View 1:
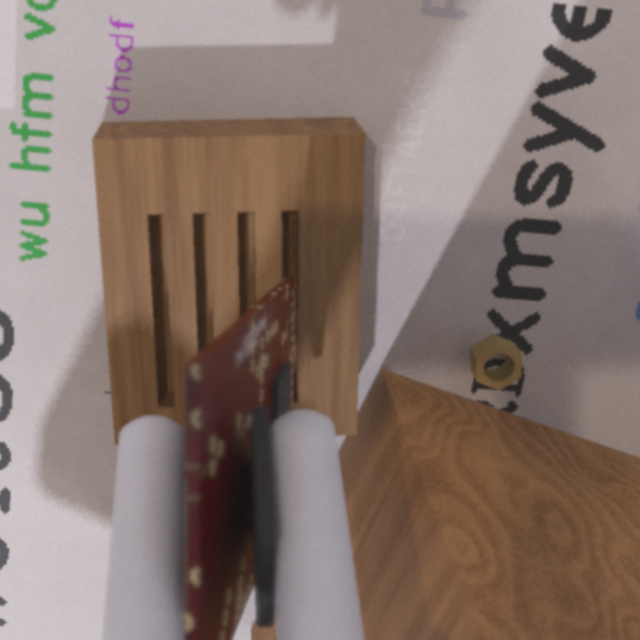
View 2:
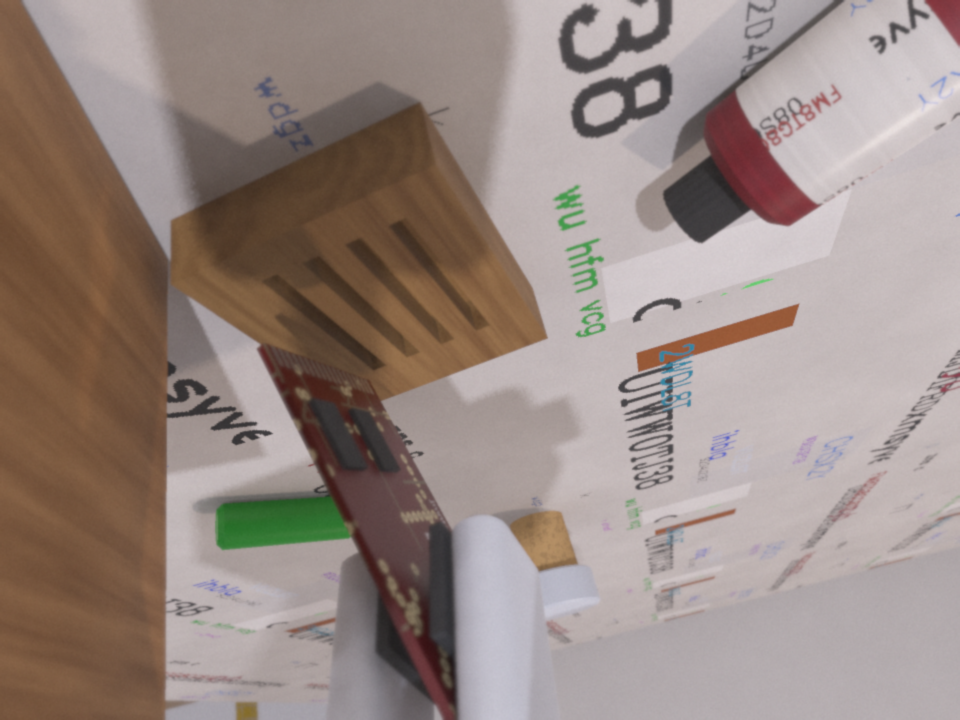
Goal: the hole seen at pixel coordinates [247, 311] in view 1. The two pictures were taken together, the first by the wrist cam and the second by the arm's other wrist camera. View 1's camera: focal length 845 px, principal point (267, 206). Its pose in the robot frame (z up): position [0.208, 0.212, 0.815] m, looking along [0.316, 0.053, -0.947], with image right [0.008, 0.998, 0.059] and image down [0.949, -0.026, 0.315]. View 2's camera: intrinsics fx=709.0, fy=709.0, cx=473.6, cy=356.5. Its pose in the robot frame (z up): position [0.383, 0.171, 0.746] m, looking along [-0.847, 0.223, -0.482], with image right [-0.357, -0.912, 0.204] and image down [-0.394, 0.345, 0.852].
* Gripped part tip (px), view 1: (289, 383)
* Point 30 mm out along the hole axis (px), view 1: (254, 394)
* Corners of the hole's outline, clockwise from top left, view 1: (236, 212), (254, 211), (257, 404), (240, 404)
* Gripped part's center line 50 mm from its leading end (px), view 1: (224, 492)
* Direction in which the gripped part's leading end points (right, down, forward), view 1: [0.18, -0.06, 0.98]
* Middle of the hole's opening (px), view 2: (368, 313)
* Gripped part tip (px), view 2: (320, 365)
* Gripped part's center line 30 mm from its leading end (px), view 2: (401, 517)
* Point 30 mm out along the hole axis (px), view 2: (391, 457)
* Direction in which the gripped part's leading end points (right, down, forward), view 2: [-0.50, -0.82, 0.29]
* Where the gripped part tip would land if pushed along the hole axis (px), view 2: (313, 306)
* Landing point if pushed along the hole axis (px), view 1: (283, 349)
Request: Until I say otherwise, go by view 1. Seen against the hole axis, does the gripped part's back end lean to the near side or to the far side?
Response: Near side
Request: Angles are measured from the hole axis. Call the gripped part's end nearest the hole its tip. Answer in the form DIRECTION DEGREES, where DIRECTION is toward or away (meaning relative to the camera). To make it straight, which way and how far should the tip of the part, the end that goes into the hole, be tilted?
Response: toward 16.5
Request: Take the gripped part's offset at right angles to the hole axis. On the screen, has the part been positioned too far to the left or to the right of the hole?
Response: It has been positioned too far to the right.
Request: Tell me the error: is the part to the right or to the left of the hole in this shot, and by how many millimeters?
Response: To the right, 6.0 millimeters
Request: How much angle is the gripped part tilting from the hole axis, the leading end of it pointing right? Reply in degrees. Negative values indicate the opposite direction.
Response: +12.1
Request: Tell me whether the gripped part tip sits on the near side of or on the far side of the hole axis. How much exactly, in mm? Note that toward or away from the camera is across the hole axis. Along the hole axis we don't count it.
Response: Far side, 9.0 mm
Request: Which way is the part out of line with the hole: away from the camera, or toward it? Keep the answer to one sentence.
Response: It is out of line away from the camera.
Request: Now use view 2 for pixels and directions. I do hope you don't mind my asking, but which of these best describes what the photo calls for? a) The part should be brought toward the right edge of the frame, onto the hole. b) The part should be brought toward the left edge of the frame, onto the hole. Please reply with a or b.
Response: a
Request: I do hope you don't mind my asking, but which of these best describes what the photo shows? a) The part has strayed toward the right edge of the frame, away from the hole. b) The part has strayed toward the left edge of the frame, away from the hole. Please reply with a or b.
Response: b
